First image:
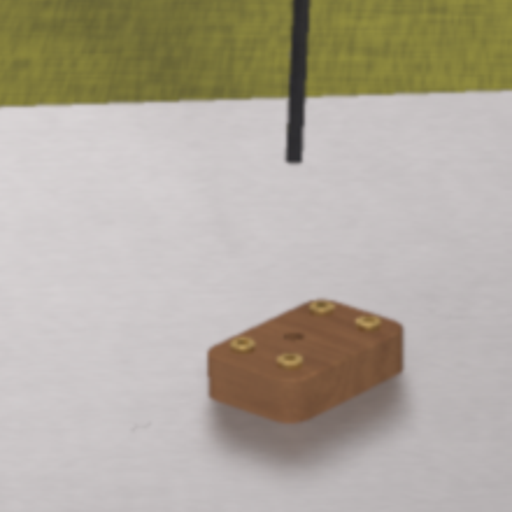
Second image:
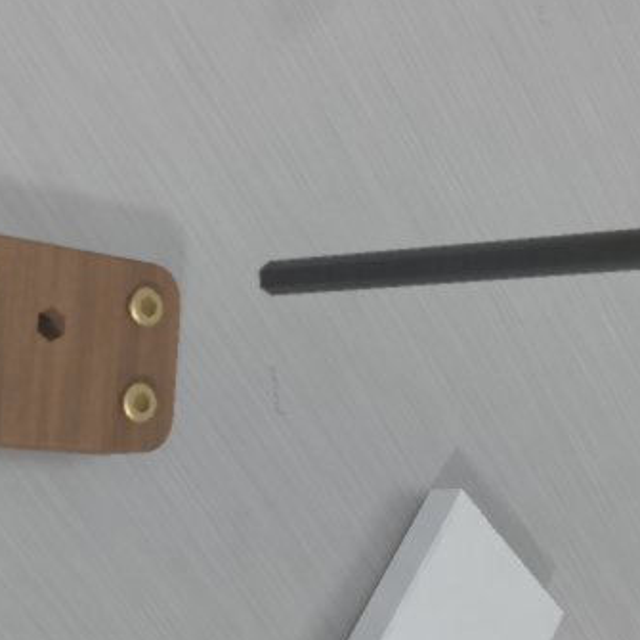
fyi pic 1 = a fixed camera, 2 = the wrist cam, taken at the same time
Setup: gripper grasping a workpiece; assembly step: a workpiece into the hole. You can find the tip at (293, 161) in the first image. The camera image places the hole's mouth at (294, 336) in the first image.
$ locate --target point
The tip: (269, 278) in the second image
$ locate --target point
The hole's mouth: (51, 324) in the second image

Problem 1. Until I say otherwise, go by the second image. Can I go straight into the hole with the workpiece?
No. Swing the workpiece's rear end 3° toward the top of the picture, pivoting on its tip. Roll it 12° clockwise, as seen from its rear end. Move the workpiece 1.5 mm toward the bottom of the picture and 3.4 mm nearer to the camera. Then slide it straight in.

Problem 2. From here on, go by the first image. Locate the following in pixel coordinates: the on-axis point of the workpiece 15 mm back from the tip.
(297, 76)

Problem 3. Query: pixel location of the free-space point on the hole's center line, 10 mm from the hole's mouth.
(293, 281)

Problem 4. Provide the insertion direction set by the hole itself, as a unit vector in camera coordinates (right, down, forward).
[-0.01, 0.93, 0.36]

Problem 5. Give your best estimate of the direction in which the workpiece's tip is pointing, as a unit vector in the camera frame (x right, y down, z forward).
[-0.06, 0.93, 0.36]

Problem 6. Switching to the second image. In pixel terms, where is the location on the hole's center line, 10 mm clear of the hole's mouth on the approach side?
(110, 316)

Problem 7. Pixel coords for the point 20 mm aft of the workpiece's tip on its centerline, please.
(430, 265)

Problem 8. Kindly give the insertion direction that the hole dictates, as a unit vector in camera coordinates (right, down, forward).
[-0.79, 0.11, 0.60]

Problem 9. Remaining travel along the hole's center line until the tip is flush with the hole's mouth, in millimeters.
29.9 mm

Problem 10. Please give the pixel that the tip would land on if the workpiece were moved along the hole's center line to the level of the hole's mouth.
(77, 306)

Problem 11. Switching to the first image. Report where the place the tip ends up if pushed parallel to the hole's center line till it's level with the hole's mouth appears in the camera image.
(295, 327)
